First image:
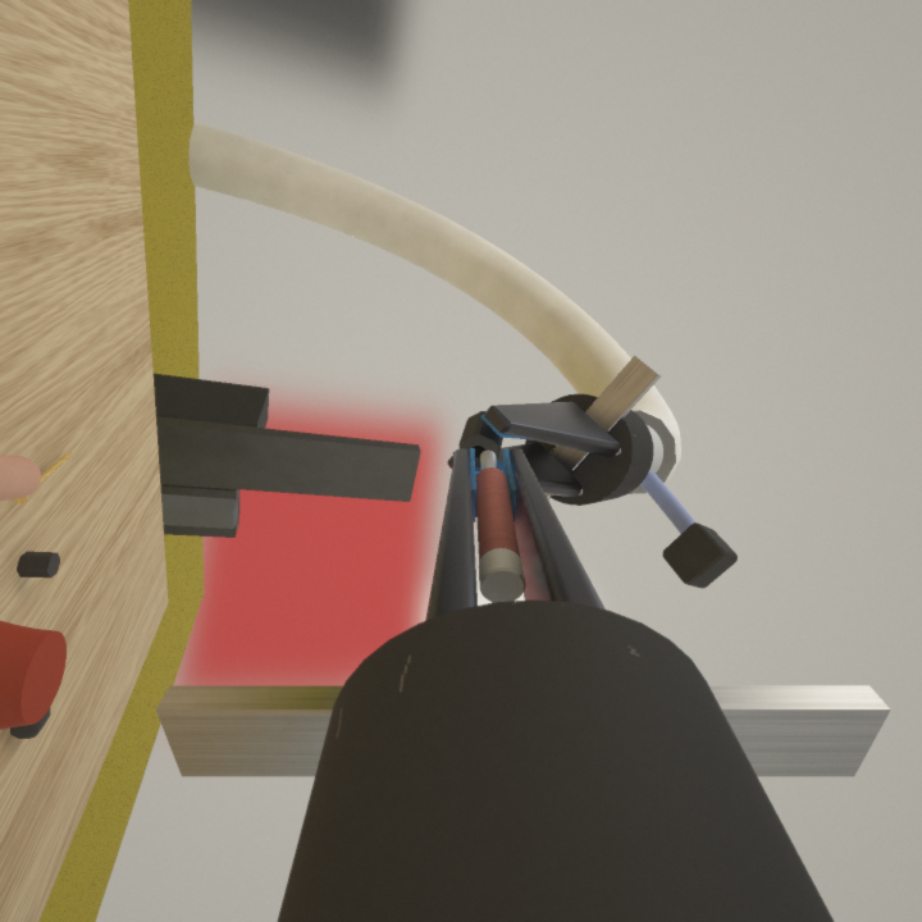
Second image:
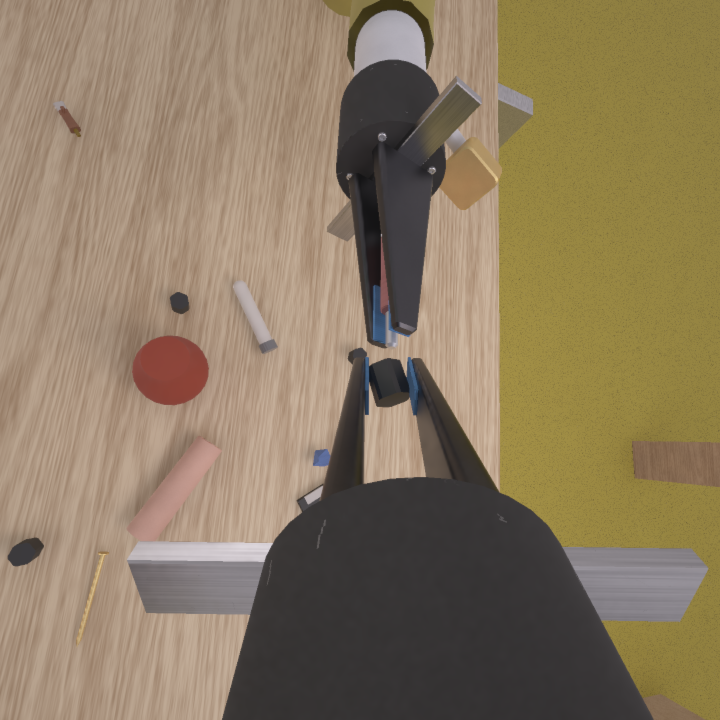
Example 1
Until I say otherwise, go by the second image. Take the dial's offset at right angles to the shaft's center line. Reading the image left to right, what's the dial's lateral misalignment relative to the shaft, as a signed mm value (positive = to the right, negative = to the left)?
-4.2 mm
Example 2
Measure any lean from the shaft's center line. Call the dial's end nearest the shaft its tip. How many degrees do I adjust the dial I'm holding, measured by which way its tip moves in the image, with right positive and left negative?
16°
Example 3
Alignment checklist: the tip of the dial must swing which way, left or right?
right
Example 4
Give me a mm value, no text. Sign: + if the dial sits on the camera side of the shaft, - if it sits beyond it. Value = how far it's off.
-1.0
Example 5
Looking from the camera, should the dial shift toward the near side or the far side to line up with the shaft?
Near side
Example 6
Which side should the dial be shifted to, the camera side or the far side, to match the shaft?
The camera side, 1.0 mm.
